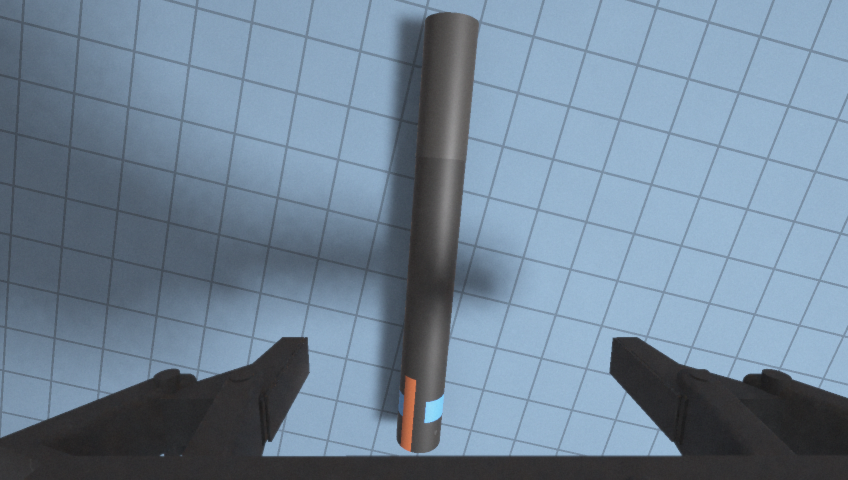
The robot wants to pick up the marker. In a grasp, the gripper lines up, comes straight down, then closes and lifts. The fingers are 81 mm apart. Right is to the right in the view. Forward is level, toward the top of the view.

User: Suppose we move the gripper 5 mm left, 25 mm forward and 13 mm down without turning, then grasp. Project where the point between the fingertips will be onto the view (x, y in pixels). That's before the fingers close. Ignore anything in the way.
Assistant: [441, 255]

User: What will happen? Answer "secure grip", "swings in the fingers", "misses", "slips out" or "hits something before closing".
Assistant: misses

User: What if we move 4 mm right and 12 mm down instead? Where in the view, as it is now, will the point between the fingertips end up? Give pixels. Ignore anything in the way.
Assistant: [470, 335]

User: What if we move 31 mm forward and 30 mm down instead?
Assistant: [453, 224]

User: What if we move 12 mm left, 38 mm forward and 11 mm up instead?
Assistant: [412, 220]

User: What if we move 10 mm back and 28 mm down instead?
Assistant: [451, 344]

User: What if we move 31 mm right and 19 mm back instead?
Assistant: [569, 418]

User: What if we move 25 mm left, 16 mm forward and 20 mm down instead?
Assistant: [375, 277]
